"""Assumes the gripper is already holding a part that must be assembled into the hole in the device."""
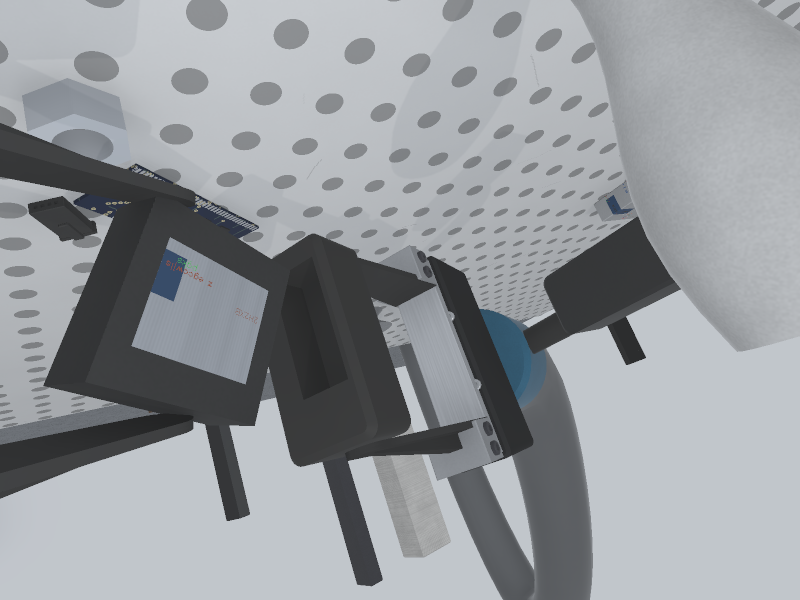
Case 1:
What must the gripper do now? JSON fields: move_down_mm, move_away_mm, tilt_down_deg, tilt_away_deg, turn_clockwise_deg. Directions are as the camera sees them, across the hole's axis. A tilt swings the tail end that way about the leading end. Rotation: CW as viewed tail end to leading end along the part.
{"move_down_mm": -6.7, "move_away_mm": 4.4, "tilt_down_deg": 14, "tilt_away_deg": -7, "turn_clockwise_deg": -19}
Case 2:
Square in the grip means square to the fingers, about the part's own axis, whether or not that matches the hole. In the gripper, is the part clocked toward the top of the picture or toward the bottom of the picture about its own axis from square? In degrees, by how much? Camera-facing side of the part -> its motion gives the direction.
7.7° up
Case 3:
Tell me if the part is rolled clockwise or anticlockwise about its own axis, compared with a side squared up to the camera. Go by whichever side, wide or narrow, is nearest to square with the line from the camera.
anticlockwise
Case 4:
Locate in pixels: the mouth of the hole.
[307, 326]
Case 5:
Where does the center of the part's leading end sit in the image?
[251, 345]
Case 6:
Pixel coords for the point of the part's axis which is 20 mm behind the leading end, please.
[177, 315]
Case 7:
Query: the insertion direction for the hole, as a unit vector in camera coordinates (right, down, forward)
[0.48, 0.15, 0.86]
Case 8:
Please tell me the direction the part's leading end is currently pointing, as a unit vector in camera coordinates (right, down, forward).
[0.54, 0.39, 0.74]
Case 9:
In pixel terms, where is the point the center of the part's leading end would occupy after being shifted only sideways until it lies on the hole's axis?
[242, 316]
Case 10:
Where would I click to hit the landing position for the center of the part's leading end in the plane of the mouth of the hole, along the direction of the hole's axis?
[316, 351]
